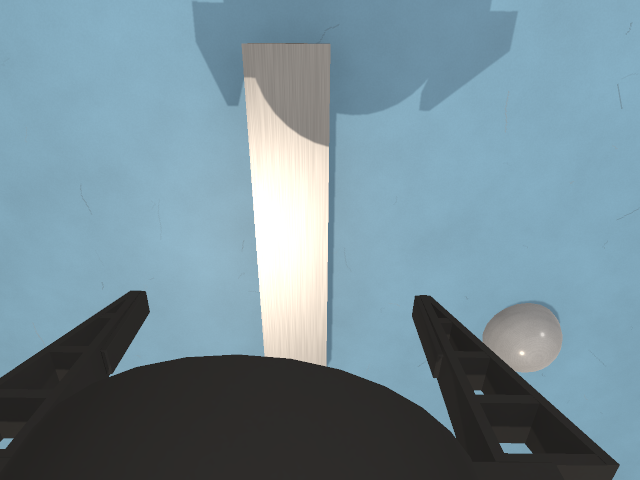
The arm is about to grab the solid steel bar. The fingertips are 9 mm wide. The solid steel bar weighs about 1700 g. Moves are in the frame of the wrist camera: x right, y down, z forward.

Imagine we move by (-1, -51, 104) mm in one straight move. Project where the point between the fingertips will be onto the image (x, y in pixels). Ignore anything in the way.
(296, 191)

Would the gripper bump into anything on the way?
Yes.
